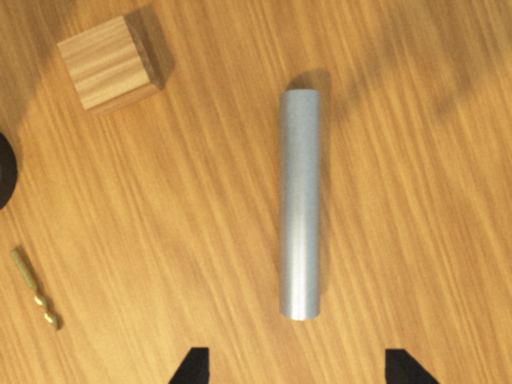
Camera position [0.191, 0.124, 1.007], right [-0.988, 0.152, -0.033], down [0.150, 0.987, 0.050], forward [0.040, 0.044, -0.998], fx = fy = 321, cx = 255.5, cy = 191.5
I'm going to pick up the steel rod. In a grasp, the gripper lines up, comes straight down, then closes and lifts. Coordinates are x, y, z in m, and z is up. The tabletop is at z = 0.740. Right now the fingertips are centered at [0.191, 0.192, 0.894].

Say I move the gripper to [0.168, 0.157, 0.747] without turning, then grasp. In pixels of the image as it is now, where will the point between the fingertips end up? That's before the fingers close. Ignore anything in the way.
[300, 212]

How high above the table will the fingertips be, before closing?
0.007 m

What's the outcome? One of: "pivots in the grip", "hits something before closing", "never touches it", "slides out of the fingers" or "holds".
holds

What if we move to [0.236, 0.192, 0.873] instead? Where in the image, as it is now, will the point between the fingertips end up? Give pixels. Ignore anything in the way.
[186, 348]

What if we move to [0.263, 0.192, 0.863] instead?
[135, 345]

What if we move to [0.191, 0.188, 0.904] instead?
[296, 367]
